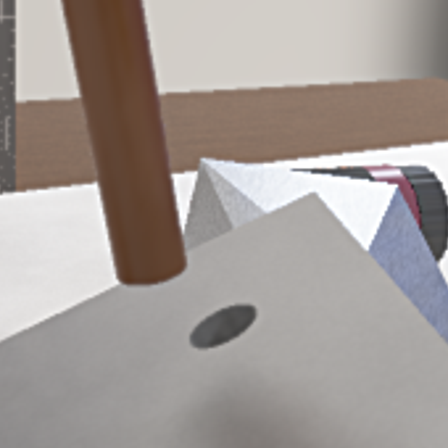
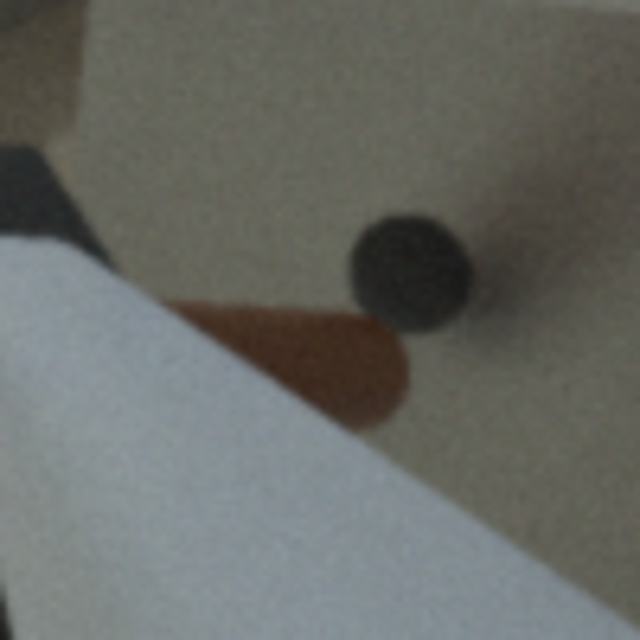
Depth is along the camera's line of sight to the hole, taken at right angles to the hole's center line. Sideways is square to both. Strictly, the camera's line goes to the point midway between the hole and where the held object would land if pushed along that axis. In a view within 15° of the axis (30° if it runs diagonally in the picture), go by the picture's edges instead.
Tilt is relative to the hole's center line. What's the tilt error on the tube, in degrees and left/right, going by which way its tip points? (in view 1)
15° left

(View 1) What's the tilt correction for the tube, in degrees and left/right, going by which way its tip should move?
15° right

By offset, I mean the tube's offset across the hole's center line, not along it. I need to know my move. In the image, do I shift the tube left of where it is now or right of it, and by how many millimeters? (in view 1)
Right of it, 4.8 mm

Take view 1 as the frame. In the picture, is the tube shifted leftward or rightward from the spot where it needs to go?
It's shifted leftward.

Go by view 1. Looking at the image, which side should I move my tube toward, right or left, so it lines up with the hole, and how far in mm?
Right, 4.8 mm
